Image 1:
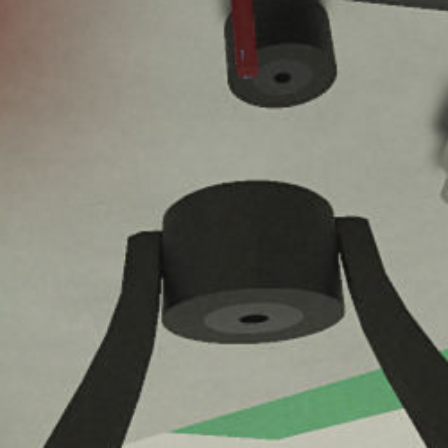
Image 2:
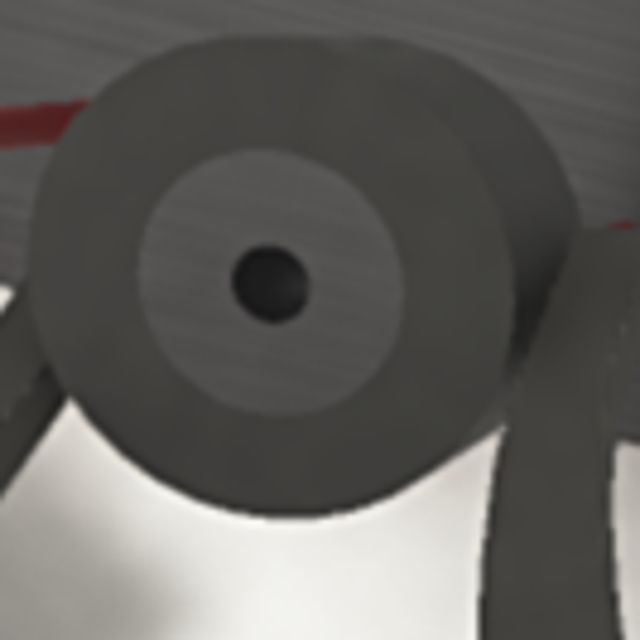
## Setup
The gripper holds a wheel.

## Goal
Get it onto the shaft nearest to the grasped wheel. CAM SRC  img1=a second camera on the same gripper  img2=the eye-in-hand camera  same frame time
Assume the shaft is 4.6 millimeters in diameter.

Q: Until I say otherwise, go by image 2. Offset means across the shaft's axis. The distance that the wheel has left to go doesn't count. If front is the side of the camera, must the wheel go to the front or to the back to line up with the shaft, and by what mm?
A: To the back, 4.4 mm.
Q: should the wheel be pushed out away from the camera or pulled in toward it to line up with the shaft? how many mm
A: pushed out away from the camera, 4.4 mm
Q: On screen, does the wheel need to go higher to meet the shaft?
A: No
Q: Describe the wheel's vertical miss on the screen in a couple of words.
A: Too far up
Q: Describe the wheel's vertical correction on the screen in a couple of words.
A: Move it down
